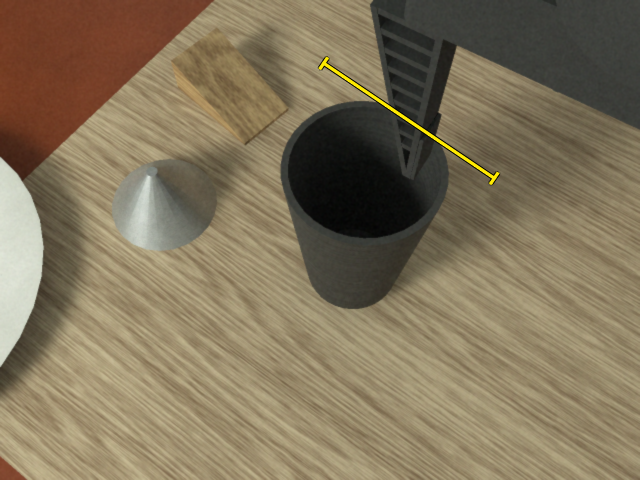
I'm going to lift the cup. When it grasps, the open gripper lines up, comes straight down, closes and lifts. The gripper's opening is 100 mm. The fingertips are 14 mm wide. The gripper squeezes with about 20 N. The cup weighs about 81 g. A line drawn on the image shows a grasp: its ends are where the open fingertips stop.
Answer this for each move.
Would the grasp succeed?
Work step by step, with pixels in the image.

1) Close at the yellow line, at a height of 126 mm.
Open fingertips: (323, 63) and (494, 178)
Way in: clear.
Between the pads: nothing. They close 11 mm short of it.
Answer: No
